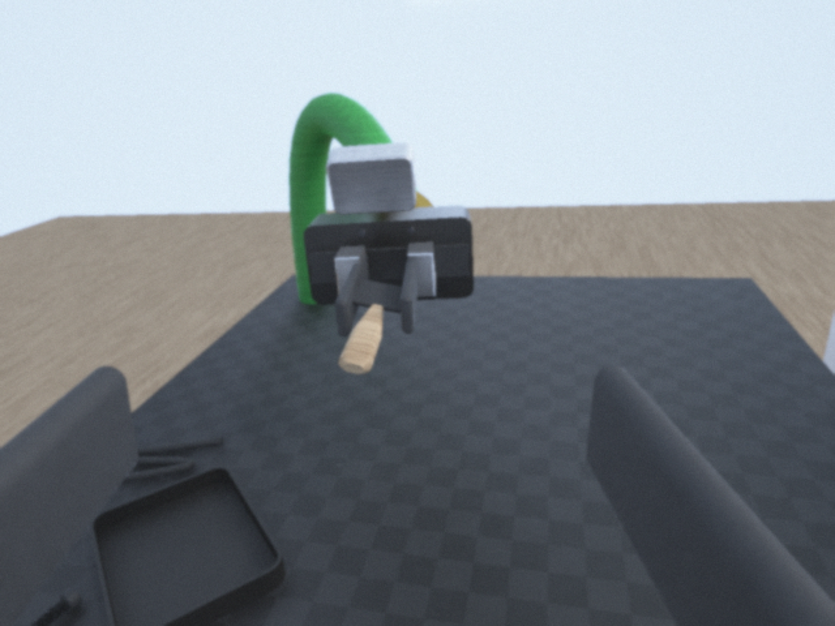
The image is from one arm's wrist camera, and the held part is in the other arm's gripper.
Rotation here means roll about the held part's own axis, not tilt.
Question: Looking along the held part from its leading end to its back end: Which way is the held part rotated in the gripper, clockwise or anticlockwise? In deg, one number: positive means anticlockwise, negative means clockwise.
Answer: -13
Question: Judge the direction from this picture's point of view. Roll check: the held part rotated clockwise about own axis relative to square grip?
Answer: Yes
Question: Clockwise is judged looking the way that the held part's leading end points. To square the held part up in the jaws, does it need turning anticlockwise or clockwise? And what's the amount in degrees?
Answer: Clockwise, 13°
